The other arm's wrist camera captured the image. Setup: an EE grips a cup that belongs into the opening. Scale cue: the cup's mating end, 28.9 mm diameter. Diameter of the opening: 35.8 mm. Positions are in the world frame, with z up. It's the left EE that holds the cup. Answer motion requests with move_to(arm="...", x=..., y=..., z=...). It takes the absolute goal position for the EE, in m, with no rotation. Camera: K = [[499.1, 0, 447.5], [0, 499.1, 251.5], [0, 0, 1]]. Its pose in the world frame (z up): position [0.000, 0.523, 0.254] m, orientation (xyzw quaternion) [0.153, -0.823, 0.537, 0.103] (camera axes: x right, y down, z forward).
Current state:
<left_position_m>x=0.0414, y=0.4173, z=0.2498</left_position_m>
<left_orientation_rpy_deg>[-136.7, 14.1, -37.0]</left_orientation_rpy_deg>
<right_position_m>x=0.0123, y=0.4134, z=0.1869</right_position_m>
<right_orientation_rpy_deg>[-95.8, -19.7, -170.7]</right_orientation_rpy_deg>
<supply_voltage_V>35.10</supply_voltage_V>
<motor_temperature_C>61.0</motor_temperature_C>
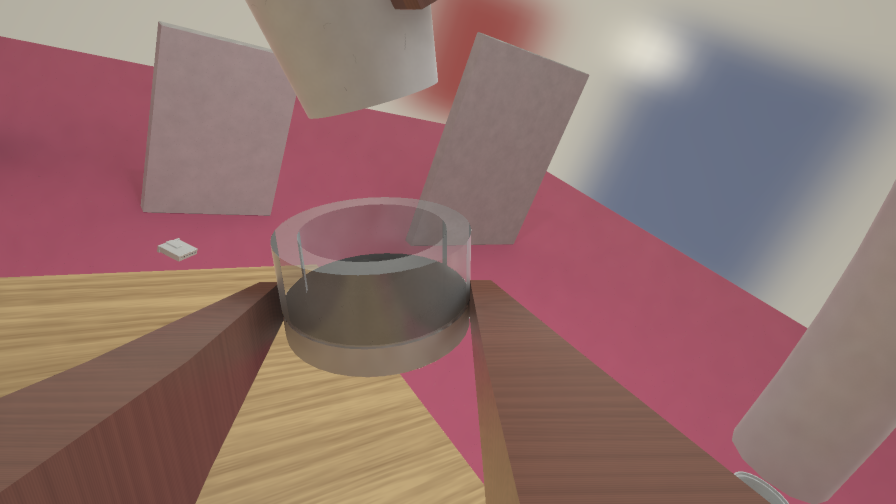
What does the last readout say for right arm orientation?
[-95.8, -19.7, -170.7]

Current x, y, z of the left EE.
x=0.0414, y=0.4173, z=0.2498

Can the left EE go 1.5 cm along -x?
move_to(arm="left", x=0.0264, y=0.4173, z=0.2498)

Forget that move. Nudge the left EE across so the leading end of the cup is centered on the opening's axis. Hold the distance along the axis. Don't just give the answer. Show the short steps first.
Now at x=0.0414, y=0.4173, z=0.2498
Move by x=0.0021, y=0.0000, z=-0.0007
x: 0.0414 + 0.0021 = 0.0435
y: 0.4173 + 0.0000 = 0.4173
z: 0.2498 - 0.0007 = 0.2491
So: move_to(arm="left", x=0.0435, y=0.4173, z=0.2491)
